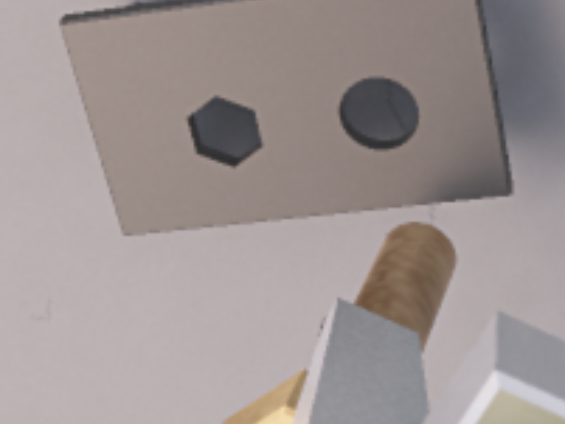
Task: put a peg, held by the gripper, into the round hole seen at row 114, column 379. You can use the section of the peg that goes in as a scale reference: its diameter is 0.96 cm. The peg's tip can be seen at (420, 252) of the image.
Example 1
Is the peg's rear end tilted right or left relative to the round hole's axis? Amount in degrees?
6° left
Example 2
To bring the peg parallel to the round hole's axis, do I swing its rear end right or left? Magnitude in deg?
6° right
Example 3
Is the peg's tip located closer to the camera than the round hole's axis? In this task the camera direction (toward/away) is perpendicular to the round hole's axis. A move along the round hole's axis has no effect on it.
No
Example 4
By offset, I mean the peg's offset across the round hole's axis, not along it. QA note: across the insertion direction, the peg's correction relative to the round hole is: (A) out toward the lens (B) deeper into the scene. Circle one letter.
A
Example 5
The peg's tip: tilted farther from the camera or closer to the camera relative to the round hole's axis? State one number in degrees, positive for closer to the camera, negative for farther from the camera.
-1
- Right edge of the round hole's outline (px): (418, 123)
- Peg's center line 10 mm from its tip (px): (403, 292)
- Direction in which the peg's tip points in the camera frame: [0.22, -0.39, 0.89]
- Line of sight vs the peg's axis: 32°
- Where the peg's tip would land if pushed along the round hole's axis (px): (426, 224)
